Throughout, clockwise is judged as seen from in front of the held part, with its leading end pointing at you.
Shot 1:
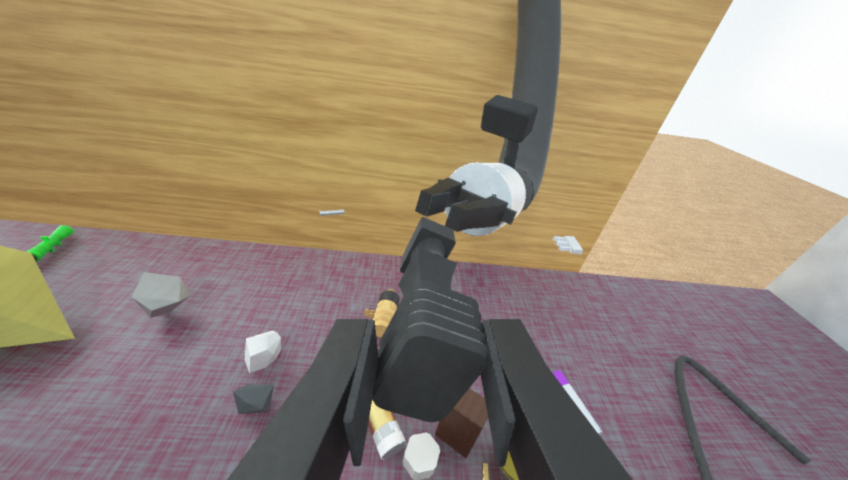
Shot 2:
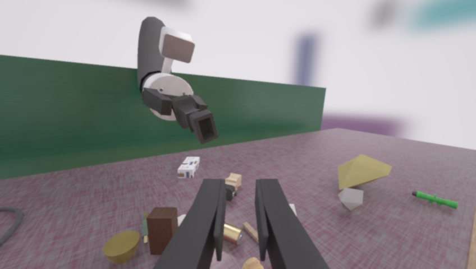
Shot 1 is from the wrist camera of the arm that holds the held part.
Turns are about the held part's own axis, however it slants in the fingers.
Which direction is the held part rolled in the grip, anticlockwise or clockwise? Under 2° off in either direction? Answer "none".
Anticlockwise
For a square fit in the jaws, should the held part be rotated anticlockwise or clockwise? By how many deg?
Clockwise, 25°
